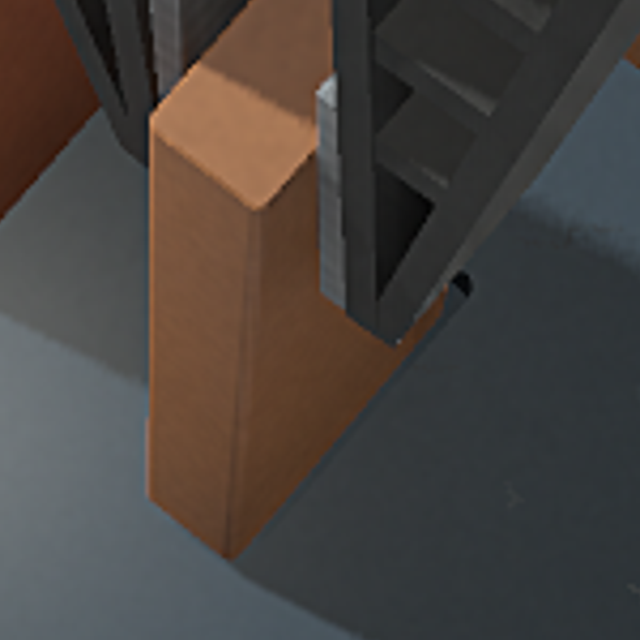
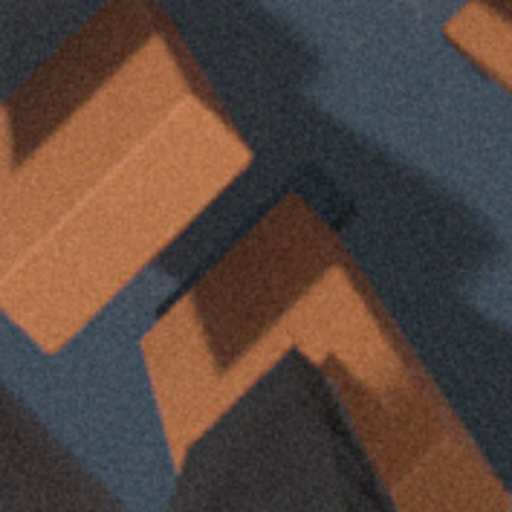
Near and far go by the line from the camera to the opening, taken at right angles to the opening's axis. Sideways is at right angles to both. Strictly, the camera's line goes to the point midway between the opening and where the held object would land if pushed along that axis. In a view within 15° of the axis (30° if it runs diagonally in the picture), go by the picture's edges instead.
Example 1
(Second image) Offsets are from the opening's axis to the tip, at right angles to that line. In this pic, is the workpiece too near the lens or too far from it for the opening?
Too far
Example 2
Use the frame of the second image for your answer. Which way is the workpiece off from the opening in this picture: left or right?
left
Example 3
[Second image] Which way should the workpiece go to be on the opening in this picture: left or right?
right
